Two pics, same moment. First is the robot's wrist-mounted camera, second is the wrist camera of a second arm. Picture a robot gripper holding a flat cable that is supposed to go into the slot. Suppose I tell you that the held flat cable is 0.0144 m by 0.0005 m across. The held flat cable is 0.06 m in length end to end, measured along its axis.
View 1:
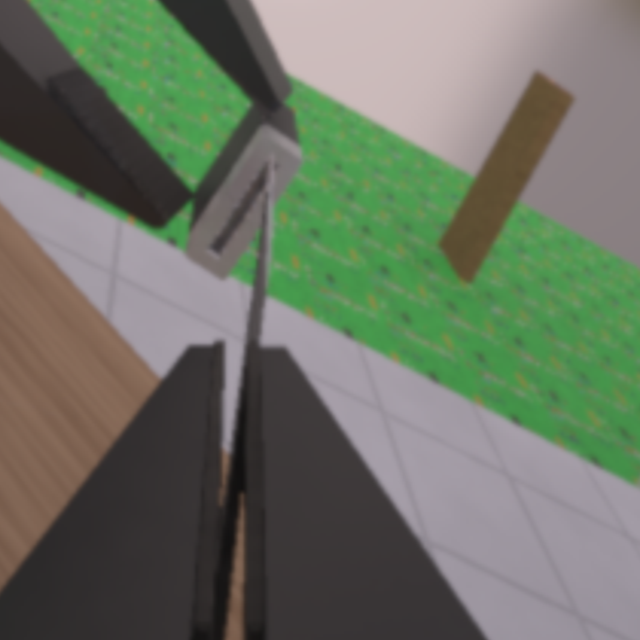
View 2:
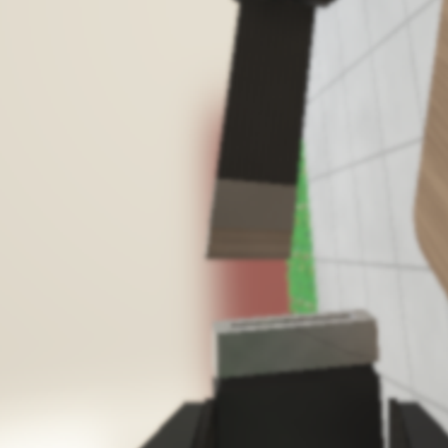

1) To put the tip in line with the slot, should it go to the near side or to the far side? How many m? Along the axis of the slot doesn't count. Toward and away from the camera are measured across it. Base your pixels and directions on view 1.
far side, 0.004 m

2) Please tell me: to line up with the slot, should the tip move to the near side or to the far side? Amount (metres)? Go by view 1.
far side, 0.004 m

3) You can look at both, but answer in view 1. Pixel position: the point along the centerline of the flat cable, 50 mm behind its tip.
(227, 547)

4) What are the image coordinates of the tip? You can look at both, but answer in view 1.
(271, 202)

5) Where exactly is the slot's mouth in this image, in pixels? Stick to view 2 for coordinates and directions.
(293, 320)

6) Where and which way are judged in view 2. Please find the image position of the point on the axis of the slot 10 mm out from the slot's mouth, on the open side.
(290, 240)

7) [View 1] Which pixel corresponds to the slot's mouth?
(244, 208)

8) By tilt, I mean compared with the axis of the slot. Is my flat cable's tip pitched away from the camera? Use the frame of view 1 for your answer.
No.

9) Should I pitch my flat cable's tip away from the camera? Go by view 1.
Yes.

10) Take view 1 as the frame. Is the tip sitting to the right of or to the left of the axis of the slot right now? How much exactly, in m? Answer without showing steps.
right, 0.004 m

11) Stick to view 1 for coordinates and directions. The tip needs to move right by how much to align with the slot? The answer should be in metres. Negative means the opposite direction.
-0.004

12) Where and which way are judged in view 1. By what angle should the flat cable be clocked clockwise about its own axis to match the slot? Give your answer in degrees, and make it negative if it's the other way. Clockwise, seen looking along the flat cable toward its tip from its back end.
32

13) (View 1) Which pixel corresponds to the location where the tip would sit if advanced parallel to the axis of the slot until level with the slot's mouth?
(269, 179)

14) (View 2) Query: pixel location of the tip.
(249, 259)

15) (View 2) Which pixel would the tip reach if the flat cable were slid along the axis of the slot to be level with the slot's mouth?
(250, 322)

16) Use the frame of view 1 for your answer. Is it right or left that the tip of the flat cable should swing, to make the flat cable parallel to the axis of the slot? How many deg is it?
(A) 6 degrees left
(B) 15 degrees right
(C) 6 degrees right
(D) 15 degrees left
A

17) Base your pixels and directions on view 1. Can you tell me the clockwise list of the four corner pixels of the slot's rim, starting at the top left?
(268, 159), (278, 166), (219, 256), (209, 250)
